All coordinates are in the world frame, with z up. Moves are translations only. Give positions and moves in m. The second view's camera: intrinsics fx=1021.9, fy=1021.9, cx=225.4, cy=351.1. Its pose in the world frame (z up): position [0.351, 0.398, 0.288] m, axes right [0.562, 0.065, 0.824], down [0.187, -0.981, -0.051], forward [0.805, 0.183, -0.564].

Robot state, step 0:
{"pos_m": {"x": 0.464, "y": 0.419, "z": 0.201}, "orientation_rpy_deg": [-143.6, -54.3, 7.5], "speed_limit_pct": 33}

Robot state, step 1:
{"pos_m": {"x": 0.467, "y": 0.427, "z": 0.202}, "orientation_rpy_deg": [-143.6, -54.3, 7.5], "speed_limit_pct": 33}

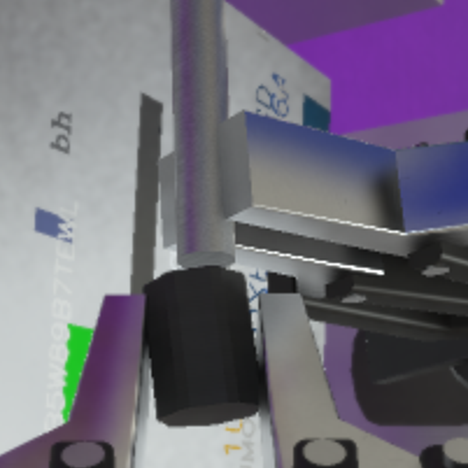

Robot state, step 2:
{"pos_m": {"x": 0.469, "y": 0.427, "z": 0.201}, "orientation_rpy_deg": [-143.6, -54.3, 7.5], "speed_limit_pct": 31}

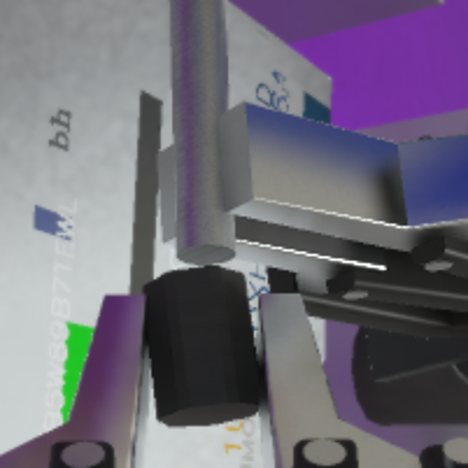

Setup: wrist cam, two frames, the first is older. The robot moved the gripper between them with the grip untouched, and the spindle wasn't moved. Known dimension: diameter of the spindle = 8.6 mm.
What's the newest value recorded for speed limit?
31%

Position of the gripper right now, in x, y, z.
{"x": 0.469, "y": 0.427, "z": 0.201}
